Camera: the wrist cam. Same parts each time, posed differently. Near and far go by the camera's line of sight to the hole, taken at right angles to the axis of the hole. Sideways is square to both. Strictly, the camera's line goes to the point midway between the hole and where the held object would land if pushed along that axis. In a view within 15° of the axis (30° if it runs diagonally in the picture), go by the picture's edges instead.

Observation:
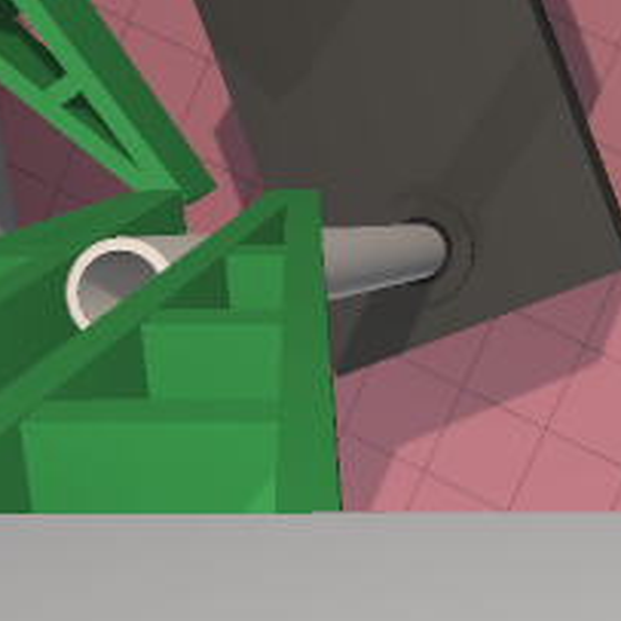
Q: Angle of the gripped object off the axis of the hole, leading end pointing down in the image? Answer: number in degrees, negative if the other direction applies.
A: 0.0
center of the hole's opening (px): (418, 251)

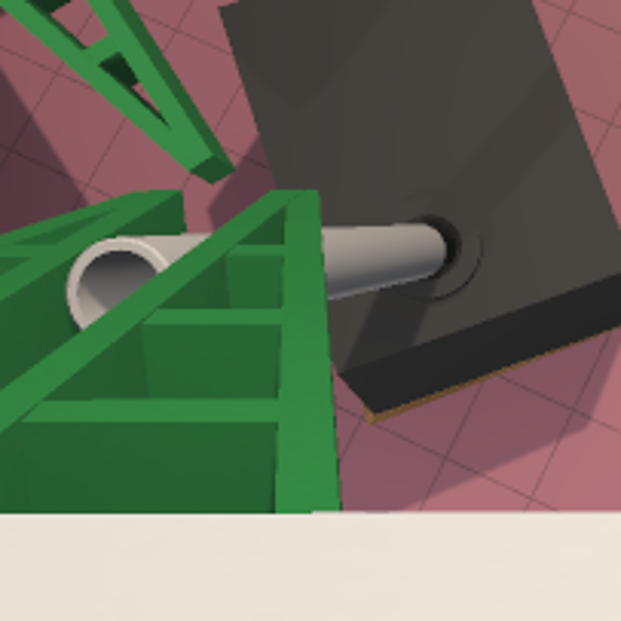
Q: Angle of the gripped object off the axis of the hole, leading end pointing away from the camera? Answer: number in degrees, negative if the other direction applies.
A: 14.1
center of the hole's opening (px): (427, 247)
